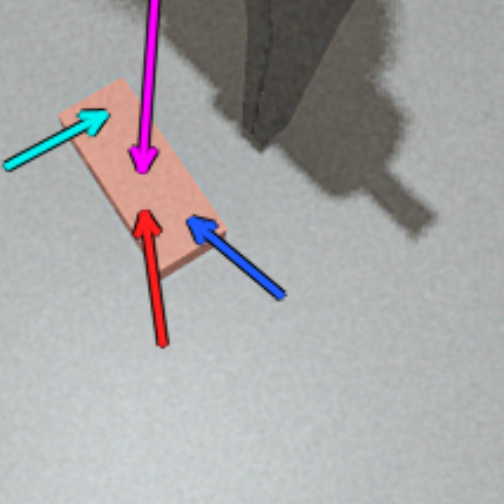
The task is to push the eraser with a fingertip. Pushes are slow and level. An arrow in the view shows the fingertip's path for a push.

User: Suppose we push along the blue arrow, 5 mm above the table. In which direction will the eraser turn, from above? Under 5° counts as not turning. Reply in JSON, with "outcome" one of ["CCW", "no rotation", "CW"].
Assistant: {"outcome": "no rotation"}
